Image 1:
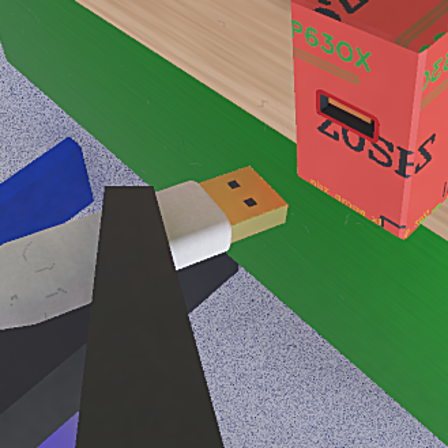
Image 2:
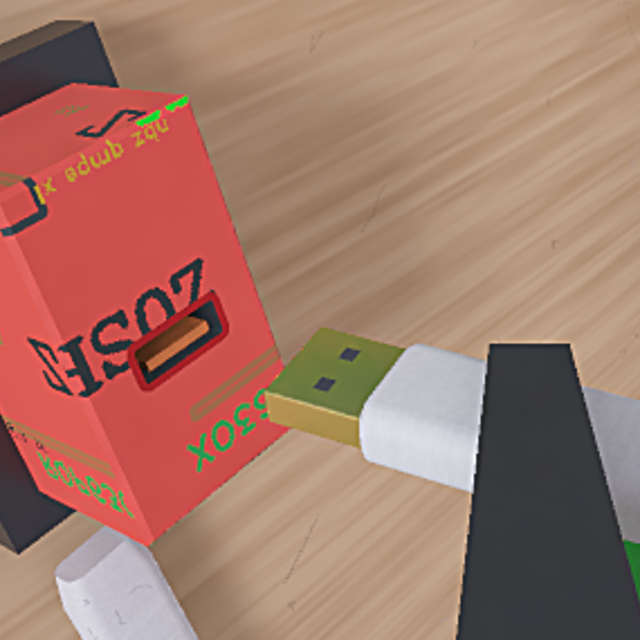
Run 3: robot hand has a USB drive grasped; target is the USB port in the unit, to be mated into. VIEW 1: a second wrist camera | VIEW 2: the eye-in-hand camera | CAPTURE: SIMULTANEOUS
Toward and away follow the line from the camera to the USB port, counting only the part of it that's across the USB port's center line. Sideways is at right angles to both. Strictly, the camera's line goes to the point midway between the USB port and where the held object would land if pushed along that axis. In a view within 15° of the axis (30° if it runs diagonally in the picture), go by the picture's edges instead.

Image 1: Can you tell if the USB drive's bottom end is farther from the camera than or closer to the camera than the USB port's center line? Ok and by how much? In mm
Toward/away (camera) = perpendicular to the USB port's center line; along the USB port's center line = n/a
1.1 mm farther
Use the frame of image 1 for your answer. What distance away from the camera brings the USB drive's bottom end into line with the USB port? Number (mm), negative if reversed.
-1.1
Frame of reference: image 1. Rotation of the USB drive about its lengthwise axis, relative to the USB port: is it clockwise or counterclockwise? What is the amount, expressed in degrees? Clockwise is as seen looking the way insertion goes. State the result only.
0 degrees
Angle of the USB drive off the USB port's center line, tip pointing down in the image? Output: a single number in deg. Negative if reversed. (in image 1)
17
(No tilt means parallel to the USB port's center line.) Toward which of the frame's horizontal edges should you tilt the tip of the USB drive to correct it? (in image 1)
Toward the top edge
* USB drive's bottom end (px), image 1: x=267, y=193
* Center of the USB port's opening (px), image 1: x=346, y=115
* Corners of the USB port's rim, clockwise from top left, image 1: x=320, y=92, x=374, y=120, x=373, y=139, x=320, y=111
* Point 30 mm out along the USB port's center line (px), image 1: x=237, y=206
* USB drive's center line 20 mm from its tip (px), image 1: x=170, y=228
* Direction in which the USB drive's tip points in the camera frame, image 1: [0.91, -0.27, 0.32]
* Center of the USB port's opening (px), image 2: x=179, y=341
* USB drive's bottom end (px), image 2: x=295, y=372
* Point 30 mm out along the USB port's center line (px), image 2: x=347, y=395
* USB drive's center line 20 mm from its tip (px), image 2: x=457, y=418
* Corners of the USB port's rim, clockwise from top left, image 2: x=132, y=352, x=211, y=298, x=223, y=331, x=147, y=385
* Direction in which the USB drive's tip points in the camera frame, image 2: [-0.92, -0.20, 0.35]
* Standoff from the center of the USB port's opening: 23.2 mm
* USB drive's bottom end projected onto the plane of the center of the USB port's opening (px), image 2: x=169, y=332
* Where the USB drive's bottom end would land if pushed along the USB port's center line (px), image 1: x=349, y=124
